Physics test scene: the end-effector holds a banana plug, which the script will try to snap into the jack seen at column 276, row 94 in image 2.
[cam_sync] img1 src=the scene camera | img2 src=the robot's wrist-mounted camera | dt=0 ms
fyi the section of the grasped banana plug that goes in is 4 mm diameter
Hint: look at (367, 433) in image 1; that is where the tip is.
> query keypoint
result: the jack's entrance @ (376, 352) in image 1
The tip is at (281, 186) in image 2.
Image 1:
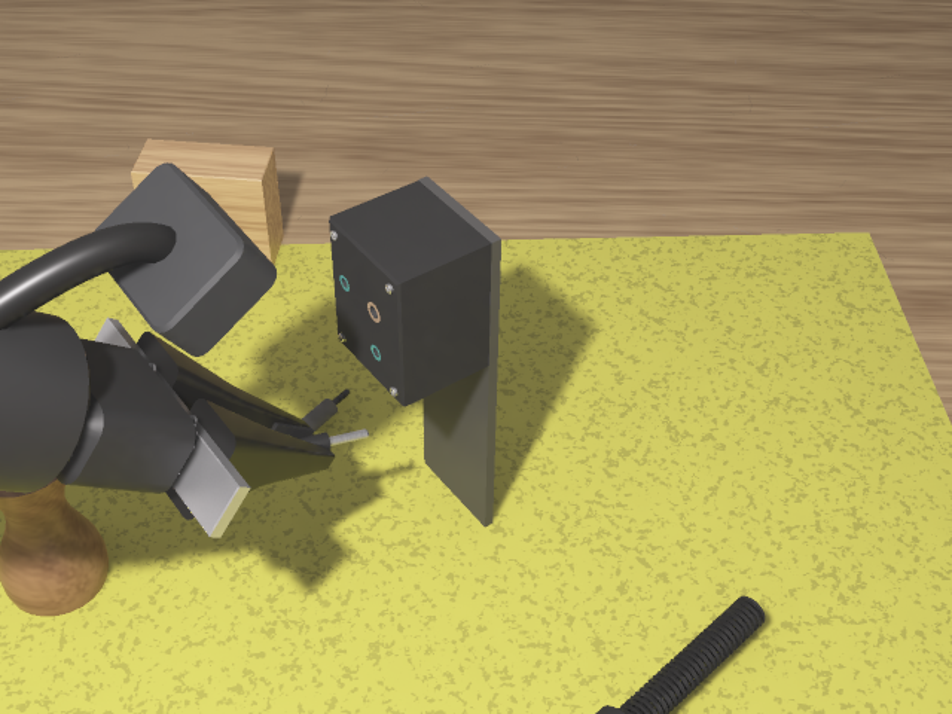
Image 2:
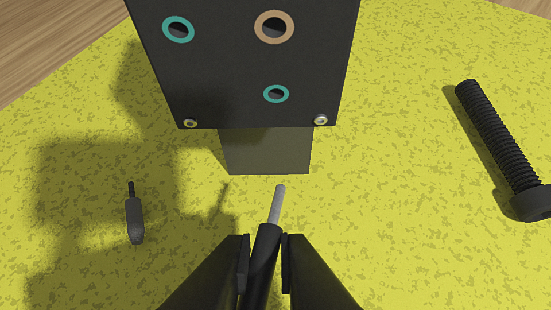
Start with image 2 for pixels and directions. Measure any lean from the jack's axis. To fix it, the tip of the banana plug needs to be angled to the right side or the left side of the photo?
It needs to be angled to the left side.

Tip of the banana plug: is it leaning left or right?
Right.

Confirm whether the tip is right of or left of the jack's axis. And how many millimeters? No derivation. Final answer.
Right, 1.2 mm

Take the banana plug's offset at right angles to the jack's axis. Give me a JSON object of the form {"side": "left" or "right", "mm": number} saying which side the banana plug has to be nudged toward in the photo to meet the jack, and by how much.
{"side": "left", "mm": 1.2}

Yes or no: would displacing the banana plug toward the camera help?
Yes

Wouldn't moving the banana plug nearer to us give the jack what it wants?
Yes

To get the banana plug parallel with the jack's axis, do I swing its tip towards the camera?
Yes

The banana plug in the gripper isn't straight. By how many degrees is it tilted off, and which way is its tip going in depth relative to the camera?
5°, tip away from the camera
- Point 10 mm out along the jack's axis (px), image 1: (355, 362)
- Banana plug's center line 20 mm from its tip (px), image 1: (323, 443)
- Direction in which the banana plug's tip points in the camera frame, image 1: [0.91, -0.19, 0.36]
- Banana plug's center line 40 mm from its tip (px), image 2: (255, 292)
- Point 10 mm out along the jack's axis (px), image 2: (276, 121)
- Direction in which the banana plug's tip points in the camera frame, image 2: [0.21, -0.77, 0.60]
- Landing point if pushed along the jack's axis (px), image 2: (281, 169)
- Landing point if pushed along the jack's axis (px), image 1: (381, 426)

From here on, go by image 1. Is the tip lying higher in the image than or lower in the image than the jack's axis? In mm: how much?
Lower, 29.1 mm

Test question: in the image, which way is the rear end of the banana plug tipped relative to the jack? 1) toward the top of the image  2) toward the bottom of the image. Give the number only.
1

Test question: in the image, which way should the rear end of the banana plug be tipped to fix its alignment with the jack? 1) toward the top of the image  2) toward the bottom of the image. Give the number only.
2

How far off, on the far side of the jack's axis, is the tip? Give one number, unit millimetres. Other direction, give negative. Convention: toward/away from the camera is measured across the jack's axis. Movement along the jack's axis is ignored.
+31.6
